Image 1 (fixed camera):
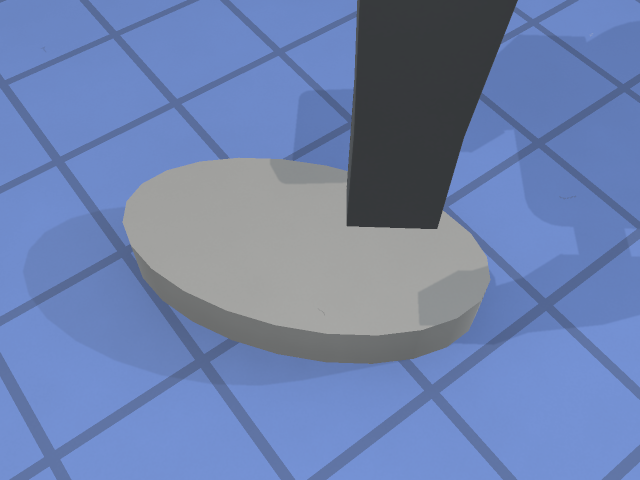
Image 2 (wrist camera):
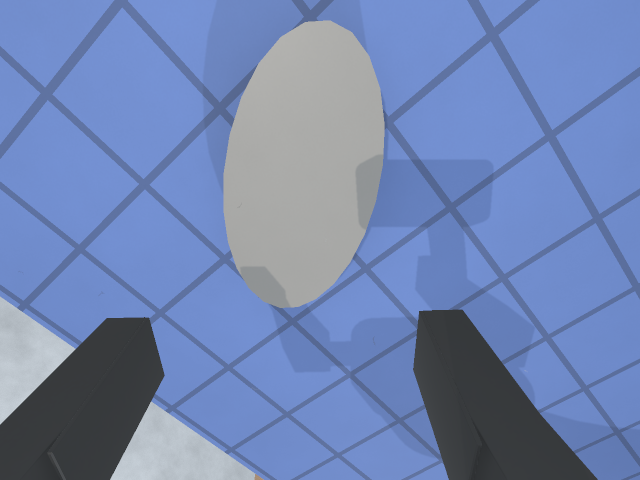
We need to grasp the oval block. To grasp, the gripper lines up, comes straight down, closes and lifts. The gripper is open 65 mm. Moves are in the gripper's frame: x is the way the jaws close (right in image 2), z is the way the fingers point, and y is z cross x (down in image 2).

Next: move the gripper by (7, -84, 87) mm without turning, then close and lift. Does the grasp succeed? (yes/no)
no

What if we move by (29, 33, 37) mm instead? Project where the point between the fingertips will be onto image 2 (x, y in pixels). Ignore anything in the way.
(375, 344)

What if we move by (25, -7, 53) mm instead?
(363, 232)
